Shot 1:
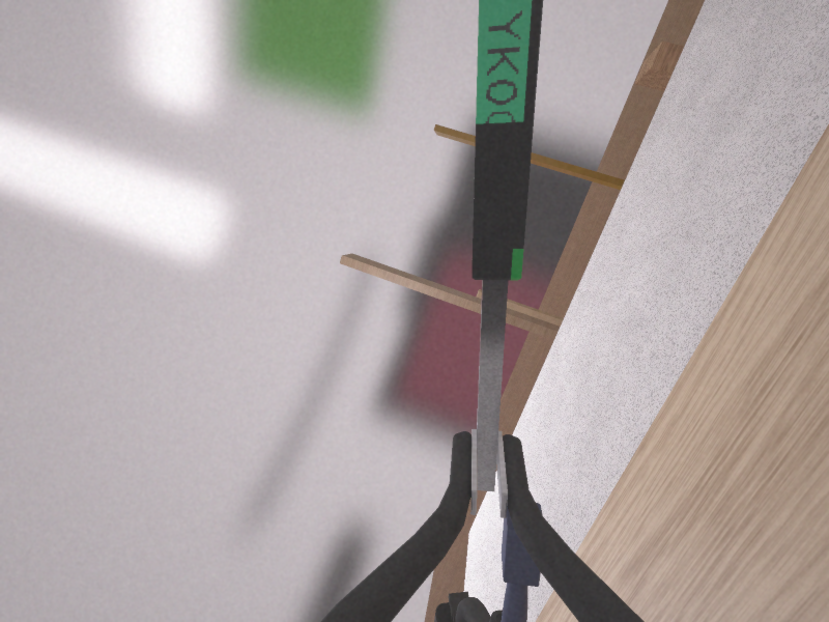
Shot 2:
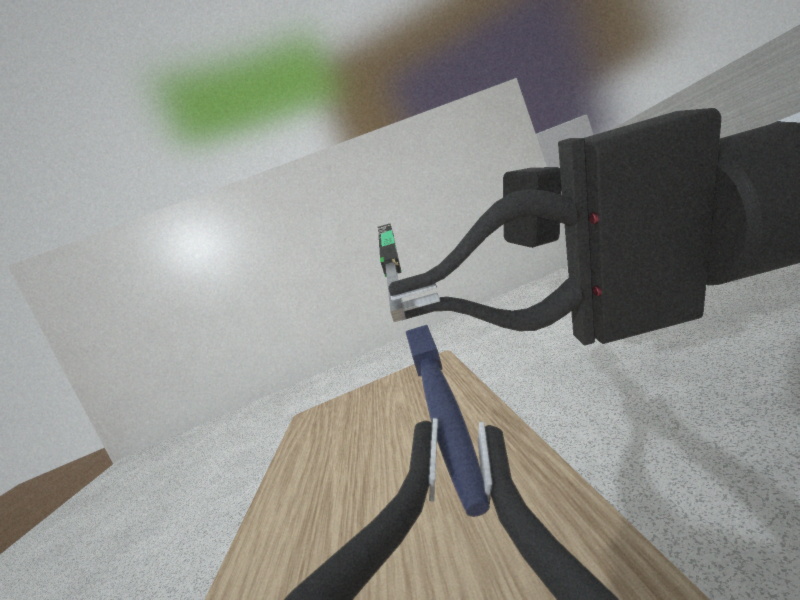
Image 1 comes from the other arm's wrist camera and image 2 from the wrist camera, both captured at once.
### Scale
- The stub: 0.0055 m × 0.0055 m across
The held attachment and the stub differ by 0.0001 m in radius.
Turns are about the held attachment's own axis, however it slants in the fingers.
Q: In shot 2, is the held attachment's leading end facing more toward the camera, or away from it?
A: away
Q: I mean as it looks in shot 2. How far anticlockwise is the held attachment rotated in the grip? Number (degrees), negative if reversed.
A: +14
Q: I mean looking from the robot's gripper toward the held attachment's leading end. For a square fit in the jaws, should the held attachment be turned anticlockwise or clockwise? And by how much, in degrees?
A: 14° clockwise
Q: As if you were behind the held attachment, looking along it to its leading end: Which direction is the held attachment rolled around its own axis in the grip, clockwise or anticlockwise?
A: anticlockwise
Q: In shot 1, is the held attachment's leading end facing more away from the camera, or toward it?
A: toward
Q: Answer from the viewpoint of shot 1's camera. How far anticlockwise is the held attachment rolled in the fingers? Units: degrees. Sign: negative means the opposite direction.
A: -14
